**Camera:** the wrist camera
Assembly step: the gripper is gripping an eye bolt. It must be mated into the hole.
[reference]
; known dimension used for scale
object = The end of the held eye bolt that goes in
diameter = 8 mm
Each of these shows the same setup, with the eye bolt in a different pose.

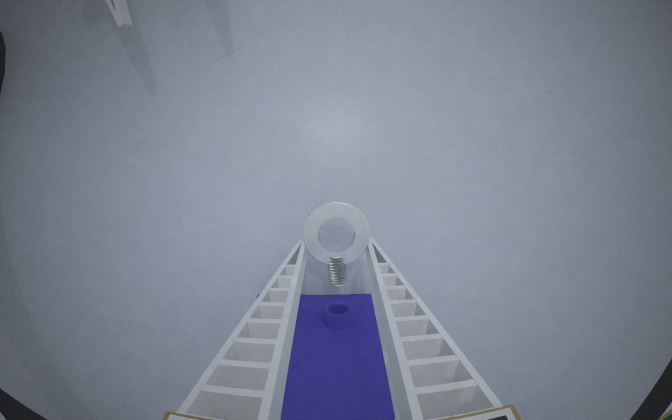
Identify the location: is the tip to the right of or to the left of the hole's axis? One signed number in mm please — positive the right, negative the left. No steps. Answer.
0
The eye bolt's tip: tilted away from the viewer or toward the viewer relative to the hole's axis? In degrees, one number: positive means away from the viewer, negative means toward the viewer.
0.0
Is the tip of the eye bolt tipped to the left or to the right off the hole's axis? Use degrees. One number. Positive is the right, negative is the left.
0.0
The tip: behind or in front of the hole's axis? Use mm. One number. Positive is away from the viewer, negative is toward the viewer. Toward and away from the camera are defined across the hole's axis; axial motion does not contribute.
0
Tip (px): [337, 281]

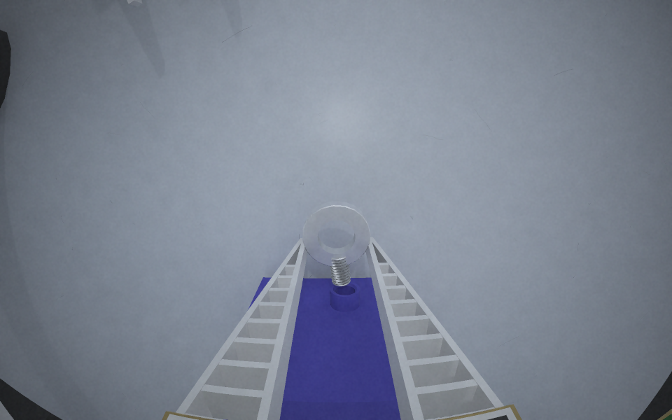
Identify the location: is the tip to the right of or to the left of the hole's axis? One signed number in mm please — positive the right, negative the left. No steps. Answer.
-1
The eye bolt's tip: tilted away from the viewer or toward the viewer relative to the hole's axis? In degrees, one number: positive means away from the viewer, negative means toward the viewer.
+4.7
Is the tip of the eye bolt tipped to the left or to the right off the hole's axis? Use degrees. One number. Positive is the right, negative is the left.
+4.5
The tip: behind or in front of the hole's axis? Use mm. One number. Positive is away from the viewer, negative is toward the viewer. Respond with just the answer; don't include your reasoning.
+1
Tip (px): [341, 281]

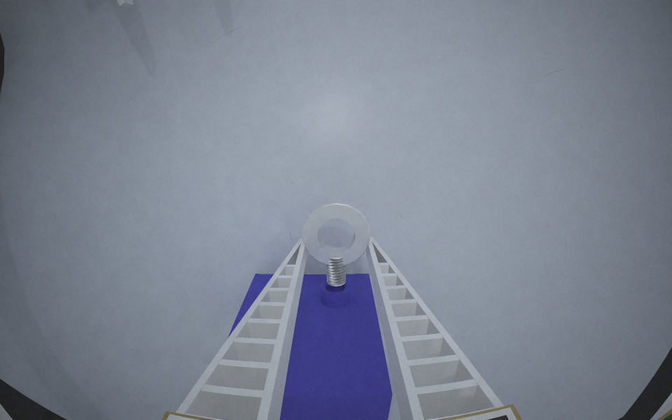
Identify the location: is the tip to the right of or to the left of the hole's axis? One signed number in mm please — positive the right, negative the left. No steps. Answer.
0
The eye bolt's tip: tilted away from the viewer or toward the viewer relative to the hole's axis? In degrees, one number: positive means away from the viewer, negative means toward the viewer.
+0.3
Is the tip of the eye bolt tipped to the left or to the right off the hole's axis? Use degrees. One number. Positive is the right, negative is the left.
-0.8
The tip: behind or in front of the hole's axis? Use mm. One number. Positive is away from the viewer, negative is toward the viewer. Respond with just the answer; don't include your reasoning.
-3
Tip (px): [336, 281]

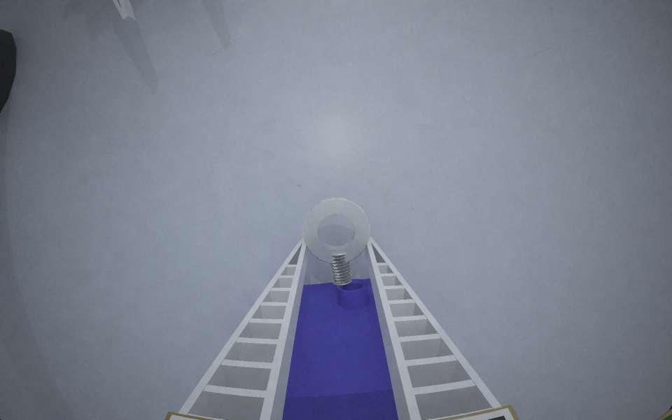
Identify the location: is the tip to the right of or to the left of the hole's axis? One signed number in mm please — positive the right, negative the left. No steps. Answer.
-4
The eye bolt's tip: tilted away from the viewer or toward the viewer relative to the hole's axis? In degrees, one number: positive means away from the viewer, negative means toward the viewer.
0.0
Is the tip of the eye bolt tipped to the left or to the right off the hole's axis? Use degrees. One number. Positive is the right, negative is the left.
0.0
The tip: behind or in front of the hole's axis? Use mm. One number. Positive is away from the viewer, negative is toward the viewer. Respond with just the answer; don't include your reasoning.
+4
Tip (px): [342, 281]

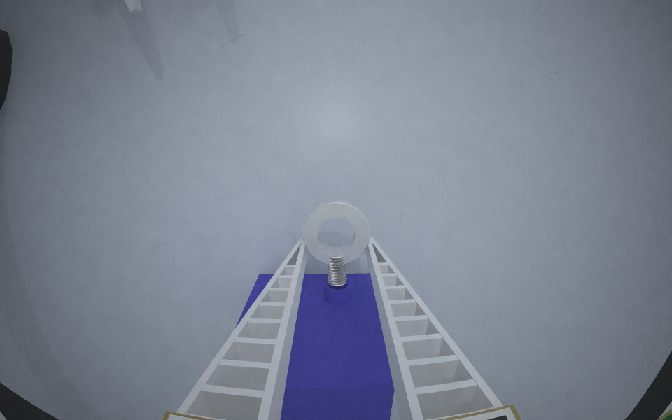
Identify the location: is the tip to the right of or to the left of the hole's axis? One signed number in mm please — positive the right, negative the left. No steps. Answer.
0
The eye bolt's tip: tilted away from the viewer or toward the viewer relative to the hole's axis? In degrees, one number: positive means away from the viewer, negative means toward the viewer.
0.0
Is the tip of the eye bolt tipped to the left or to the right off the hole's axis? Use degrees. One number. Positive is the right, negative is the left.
0.0
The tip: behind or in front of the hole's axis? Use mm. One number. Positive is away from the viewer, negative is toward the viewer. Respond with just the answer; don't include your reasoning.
-7
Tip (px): [337, 281]
